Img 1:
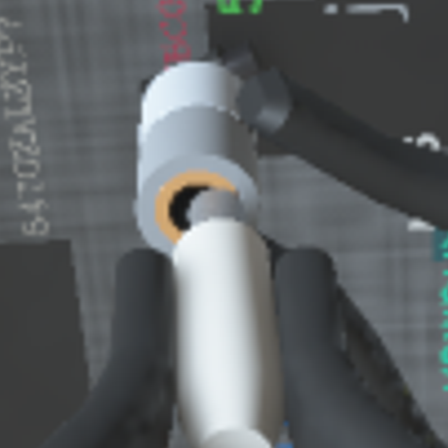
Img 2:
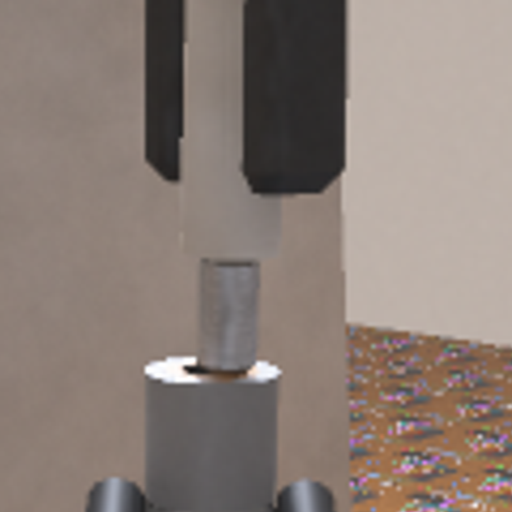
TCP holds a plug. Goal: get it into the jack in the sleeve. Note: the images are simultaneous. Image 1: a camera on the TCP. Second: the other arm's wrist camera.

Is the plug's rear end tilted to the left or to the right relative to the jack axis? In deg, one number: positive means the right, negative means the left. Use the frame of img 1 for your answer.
1
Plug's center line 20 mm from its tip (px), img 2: (232, 153)
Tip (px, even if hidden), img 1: (216, 208)
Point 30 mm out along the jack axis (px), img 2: (216, 43)
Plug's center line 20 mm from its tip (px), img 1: (224, 309)
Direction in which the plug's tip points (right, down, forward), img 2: [-0.02, 0.94, 0.33]
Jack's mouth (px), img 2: (212, 370)
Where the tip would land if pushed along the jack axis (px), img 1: (216, 208)
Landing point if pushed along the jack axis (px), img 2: (226, 373)
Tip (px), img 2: (226, 371)
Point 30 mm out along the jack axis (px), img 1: (199, 370)
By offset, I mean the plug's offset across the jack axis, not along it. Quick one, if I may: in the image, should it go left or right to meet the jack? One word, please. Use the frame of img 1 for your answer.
left
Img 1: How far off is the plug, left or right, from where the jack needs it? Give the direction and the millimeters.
1.8 mm right
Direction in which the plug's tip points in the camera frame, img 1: [-0.02, -0.52, 0.85]
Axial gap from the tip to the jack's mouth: 0.2 mm
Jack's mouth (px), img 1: (198, 210)
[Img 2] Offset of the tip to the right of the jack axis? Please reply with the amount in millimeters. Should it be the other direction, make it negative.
1.3
